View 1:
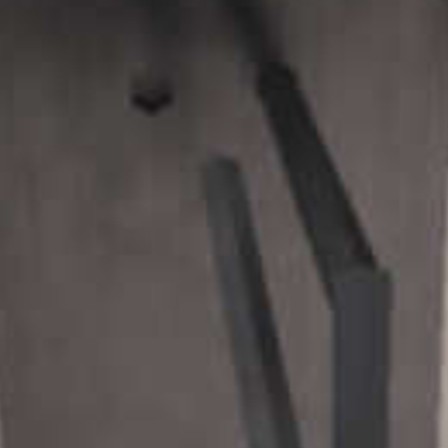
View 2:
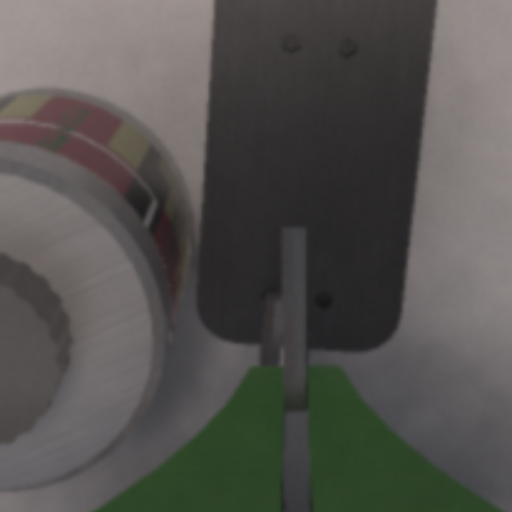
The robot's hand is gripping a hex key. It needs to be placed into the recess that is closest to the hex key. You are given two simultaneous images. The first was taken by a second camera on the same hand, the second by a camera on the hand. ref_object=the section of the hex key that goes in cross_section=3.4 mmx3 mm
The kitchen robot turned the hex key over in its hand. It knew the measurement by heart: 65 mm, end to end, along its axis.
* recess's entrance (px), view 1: (151, 91)
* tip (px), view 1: (220, 173)
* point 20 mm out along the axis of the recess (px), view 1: (154, 146)
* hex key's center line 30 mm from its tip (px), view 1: (268, 414)
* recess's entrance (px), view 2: (323, 300)
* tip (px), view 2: (301, 332)
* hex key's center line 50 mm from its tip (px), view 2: (296, 379)
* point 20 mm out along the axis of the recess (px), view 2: (326, 338)
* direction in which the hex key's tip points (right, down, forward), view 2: [0.04, -0.03, 1.00]
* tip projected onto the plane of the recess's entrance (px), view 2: (301, 290)
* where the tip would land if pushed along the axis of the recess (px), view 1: (208, 109)
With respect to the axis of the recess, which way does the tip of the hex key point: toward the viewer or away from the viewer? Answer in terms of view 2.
away
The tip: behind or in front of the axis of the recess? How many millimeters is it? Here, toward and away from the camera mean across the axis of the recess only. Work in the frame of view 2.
in front, 2.3 mm
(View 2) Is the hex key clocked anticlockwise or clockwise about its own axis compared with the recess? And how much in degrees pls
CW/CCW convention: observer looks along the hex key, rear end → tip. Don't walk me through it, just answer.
anticlockwise, 5.0 degrees
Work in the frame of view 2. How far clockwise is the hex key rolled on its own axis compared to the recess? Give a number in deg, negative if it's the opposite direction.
-5.0
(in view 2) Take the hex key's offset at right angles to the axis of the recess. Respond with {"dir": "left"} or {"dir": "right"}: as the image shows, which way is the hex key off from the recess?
{"dir": "left"}
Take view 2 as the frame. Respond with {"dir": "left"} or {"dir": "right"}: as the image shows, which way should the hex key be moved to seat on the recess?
{"dir": "right"}
